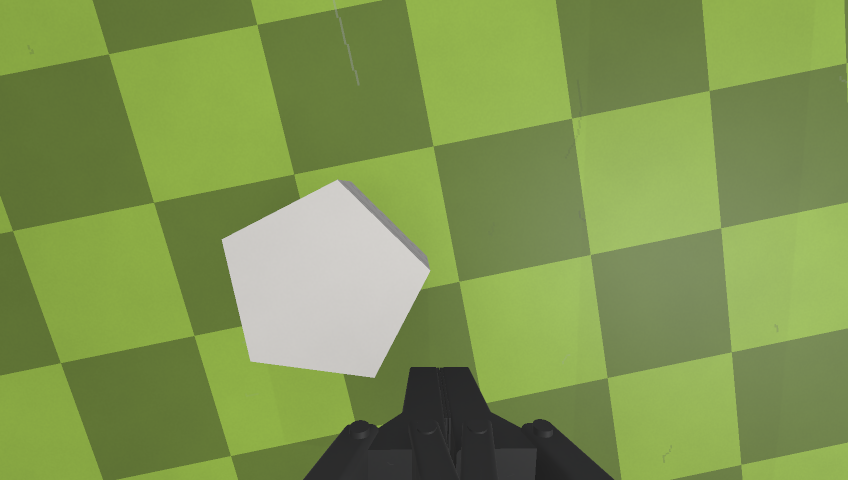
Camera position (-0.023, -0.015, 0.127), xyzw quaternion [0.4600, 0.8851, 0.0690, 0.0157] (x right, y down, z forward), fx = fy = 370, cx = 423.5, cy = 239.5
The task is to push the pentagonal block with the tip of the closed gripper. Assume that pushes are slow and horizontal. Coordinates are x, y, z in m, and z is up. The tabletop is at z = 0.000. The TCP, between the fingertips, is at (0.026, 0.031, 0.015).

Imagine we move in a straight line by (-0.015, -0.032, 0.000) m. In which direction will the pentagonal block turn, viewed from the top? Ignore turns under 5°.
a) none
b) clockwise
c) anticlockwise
c
